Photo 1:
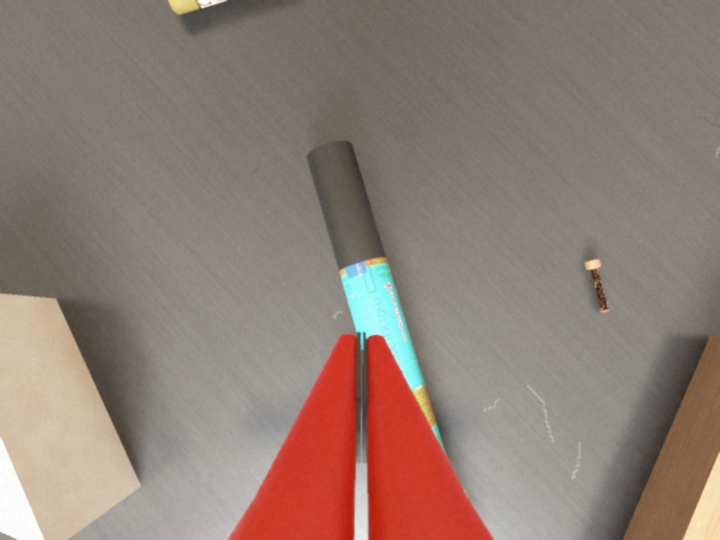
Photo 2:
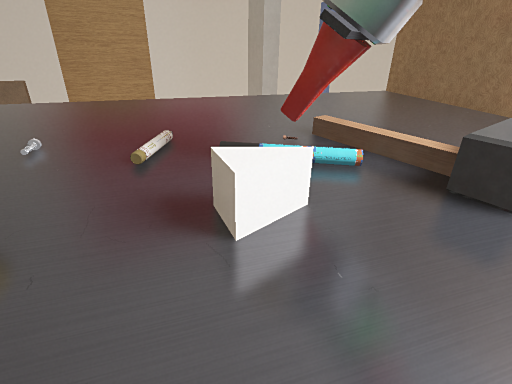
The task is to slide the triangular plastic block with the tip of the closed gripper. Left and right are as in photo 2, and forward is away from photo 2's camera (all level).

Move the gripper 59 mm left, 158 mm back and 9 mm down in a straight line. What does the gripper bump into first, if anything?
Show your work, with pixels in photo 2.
Path of the gripper's tip: [288, 115] to [193, 207]
Height above the table: 47 mm to 38 mm
After 81 mm, a finger hits the triangular plastic block at [269, 147].
Answer: The triangular plastic block
